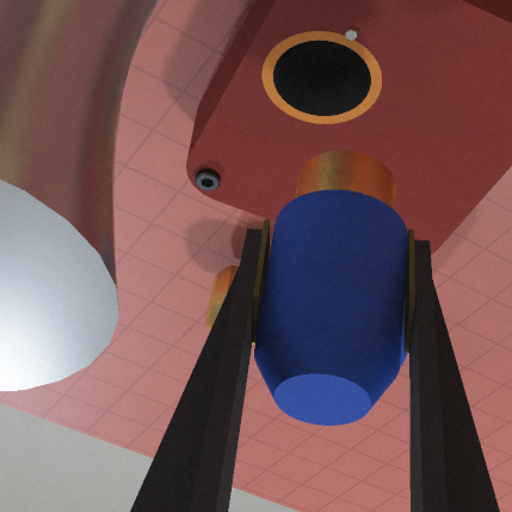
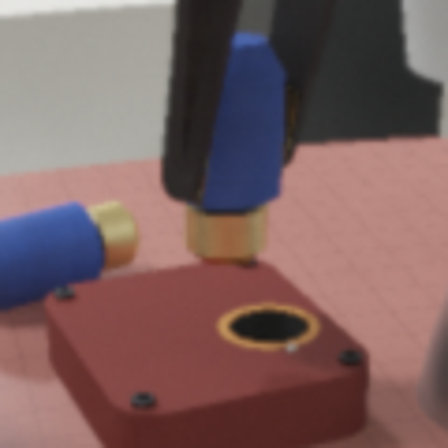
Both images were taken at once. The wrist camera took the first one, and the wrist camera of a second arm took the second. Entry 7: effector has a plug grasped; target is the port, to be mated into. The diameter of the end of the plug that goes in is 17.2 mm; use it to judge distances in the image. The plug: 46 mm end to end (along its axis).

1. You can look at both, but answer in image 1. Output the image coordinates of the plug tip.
(348, 173)
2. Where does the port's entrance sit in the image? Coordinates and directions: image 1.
(322, 79)
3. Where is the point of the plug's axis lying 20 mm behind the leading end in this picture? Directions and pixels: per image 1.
(338, 262)
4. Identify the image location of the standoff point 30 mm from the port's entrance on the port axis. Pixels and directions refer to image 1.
(310, 200)
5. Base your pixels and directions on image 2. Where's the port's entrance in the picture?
(269, 326)
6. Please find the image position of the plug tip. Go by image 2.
(226, 255)
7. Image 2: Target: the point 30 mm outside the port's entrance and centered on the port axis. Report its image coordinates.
(271, 196)
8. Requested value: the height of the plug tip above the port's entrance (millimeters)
16.3
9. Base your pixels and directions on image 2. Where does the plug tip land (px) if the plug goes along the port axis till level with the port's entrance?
(226, 325)
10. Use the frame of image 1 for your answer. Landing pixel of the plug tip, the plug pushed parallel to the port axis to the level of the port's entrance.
(352, 111)
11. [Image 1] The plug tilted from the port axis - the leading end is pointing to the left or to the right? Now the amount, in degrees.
2° right
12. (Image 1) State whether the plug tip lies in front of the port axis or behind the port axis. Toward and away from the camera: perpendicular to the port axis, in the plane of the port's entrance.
Behind
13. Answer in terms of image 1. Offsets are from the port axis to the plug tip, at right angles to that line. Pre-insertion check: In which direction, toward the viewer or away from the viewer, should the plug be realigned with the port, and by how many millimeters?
Toward the viewer, 7.1 mm
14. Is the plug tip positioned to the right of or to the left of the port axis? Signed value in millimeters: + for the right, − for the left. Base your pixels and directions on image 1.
5.9
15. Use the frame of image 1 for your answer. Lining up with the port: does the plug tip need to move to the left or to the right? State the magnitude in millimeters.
5.9 mm left
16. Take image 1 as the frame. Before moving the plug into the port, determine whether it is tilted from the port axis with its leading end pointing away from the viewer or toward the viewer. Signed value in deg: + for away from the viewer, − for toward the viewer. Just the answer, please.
-2
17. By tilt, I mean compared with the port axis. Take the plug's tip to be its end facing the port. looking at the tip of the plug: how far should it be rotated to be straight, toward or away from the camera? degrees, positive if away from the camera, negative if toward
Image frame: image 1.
+2°
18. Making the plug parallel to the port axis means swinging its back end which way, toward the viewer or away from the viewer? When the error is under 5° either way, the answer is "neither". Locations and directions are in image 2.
neither
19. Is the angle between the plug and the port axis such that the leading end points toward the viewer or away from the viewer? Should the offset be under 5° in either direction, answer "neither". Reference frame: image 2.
neither
